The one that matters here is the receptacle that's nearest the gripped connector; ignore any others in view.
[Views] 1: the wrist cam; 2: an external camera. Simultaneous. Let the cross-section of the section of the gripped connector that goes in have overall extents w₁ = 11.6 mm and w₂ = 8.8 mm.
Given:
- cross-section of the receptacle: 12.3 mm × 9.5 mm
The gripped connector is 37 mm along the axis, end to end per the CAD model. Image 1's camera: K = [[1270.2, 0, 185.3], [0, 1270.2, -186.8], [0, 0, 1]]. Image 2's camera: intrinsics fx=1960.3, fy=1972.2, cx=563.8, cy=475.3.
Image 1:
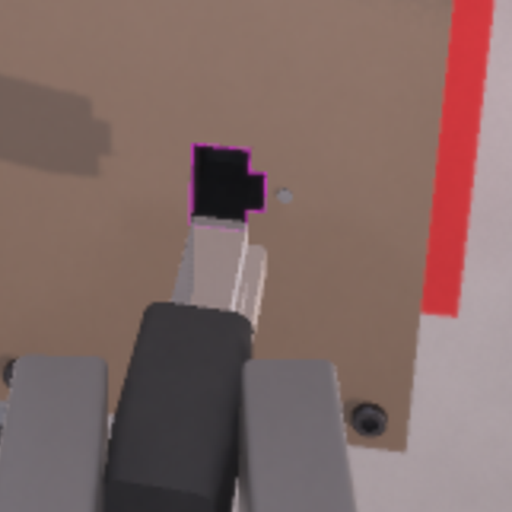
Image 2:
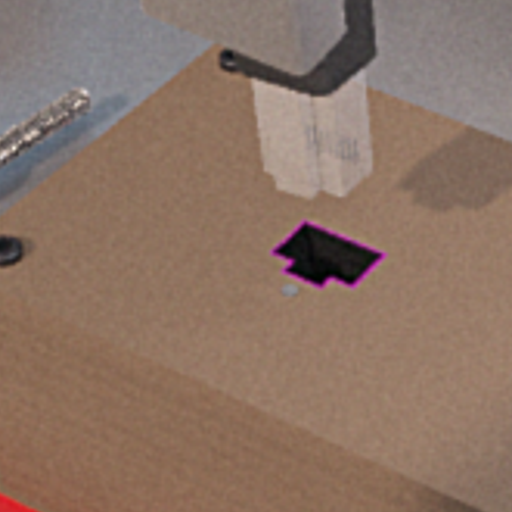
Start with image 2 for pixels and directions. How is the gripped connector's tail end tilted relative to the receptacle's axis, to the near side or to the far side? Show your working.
If it were straight, the gripped connector would be seen about 52° from end-on
It's seen about 57° from end-on
Its tail end leans 57 - 52 = 5° to the far side, so its tip points to the near side
=> far side
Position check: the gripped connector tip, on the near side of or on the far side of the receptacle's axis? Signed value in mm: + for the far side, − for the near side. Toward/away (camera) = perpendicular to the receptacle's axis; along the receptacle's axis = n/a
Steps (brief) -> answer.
Image 2: tip at [318, 172], receptacle at [328, 254]
Image 1: tip at [220, 255], receptacle at [219, 187]
Let g be the gap along the axis, d the offset away from image 2's camera, and s the offset to the right in image 2
s ≈ -0.6 mm
In image 2 it looks 9.9 mm out along the axis: 0.76 g + 0.64 d = 9.9
In image 1 it looks 1.6 mm across the axis (right is positive): -0.72 d - 0.69 s = 1.6
Solving: g = 14.4 mm, d = -1.6 mm
=> -1.6
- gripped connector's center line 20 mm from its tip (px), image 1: [190, 386]
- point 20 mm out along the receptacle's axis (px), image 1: [200, 288]
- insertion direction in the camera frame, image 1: [0.14, -0.31, 0.94]
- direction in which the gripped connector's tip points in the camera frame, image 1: [0.18, -0.39, 0.90]
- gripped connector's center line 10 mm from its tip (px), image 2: [310, 101]
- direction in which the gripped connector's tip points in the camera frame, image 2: [0.01, 0.74, 0.67]
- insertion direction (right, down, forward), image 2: [-0.04, 0.69, 0.73]
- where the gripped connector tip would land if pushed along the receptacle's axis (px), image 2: [324, 262]
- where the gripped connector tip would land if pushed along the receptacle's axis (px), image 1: [232, 185]
